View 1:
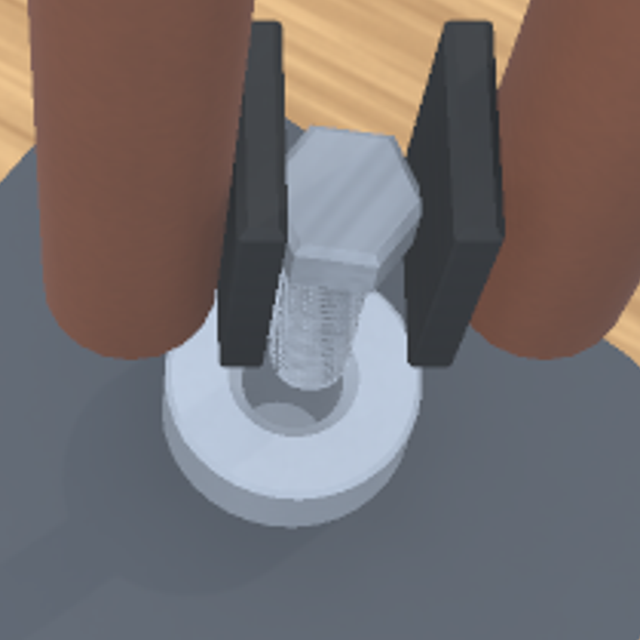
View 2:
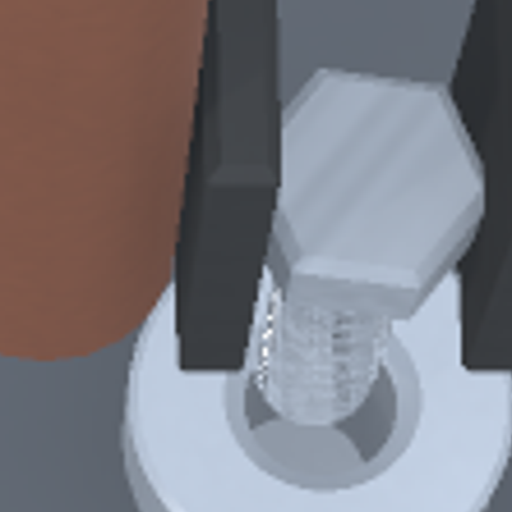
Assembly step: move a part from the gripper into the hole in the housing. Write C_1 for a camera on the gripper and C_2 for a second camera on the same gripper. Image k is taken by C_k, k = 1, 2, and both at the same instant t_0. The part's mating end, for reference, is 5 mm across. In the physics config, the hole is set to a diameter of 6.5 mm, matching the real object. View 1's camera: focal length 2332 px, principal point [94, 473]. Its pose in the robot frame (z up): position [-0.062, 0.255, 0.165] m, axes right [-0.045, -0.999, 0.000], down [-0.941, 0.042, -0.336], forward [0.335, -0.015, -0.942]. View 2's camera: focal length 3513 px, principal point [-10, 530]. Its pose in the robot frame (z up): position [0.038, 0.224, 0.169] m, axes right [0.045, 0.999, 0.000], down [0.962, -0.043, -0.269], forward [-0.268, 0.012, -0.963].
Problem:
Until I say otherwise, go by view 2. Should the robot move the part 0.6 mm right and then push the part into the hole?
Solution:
Yes. It's already straight, so go ahead.

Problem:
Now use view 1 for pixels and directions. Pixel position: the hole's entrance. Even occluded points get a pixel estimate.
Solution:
[293, 375]

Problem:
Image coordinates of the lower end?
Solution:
[308, 355]

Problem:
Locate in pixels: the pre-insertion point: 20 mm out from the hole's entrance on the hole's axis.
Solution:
[322, 239]

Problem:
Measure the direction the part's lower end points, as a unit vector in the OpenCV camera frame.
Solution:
[0.00, 0.34, 0.94]

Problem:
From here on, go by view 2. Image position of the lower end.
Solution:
[313, 371]

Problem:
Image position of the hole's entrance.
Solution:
[322, 396]

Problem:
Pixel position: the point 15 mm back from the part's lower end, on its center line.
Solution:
[349, 247]

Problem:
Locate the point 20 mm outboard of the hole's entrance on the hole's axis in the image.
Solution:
[372, 231]

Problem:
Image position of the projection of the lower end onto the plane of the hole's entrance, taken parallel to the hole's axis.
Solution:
[306, 396]

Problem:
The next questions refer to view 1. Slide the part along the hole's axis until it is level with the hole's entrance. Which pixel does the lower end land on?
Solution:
[304, 375]
